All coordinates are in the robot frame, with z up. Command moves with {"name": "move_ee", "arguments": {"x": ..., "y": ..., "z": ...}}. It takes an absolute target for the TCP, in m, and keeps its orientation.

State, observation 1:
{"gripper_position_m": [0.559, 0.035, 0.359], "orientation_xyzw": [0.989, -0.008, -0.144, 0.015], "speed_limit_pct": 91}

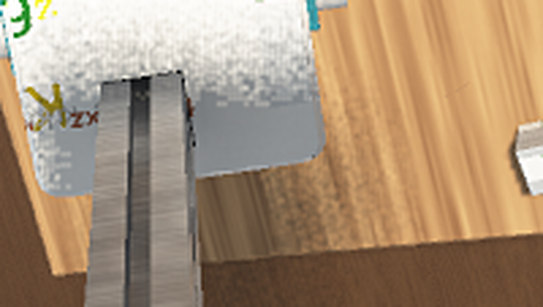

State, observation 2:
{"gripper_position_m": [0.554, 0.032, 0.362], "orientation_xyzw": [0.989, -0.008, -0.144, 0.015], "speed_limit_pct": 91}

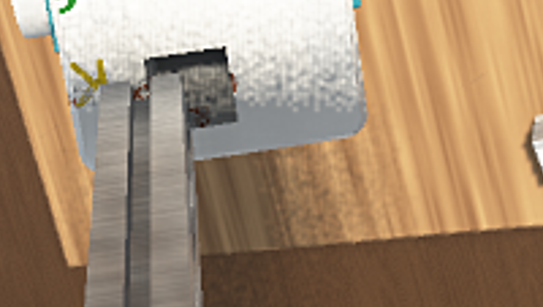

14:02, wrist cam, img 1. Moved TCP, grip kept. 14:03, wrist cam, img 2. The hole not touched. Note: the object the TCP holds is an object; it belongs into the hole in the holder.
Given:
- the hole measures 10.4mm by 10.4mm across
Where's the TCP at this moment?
[0.554, 0.032, 0.362]

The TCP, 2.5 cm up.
{"name": "move_ee", "arguments": {"x": 0.554, "y": 0.032, "z": 0.387}}

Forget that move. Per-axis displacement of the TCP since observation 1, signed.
[-0.005, -0.003, 0.003]
